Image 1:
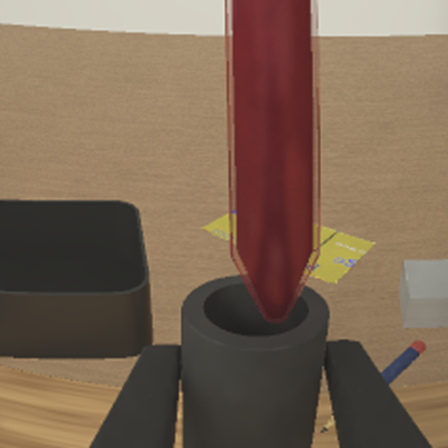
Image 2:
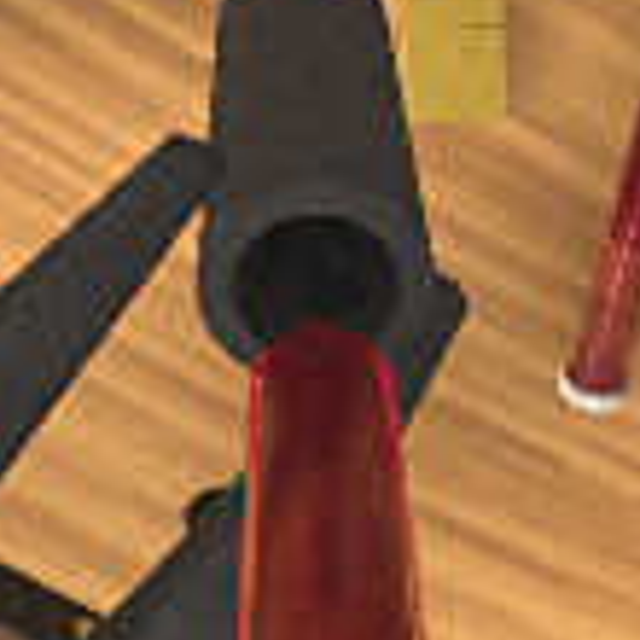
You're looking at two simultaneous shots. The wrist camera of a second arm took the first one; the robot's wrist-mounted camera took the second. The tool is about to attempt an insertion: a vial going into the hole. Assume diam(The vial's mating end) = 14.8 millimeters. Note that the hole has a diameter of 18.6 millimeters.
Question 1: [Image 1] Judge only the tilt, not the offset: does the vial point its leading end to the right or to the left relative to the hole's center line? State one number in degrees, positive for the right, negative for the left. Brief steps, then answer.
Leading end at (275, 318)
50 mm back along its center line: (272, 36)
If it were straight, that would be at (291, 38)
The difference has a component of 19.2 px to the left
At about 6.47 px/mm, that's 19.2 / 6.47 = 3.0 mm
Its back end leans asin(3.0 / 50) = 3° that way, so its leading end points to the right
=> 3
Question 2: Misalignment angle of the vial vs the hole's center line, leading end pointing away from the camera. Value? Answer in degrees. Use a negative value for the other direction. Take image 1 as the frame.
-4
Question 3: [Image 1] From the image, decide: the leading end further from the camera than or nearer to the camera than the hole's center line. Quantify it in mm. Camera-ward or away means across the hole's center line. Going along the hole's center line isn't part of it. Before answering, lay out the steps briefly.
Image 1: leading end at (275, 318), hole at (255, 307)
Image 2: leading end at (317, 335), hole at (316, 288)
Let g be the gap along the axis, d the offset away from image 1's camera, and s the offset to the right in image 1
s ≈ 3.5 mm
In image 1 it looks -1.8 mm out along the axis: 0.83 g + 0.56 d - 0.01 s = -1.8
In image 2 it looks 5.3 mm out along the axis: 0.49 g - 0.67 d + 0.56 s = 5.3
Solving: g = 0.8 mm, d = -4.4 mm
=> Nearer, 4.4 mm
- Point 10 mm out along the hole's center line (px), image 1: (258, 262)
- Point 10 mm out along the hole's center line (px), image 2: (318, 334)
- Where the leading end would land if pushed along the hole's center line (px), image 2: (317, 332)
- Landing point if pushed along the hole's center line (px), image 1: (275, 321)
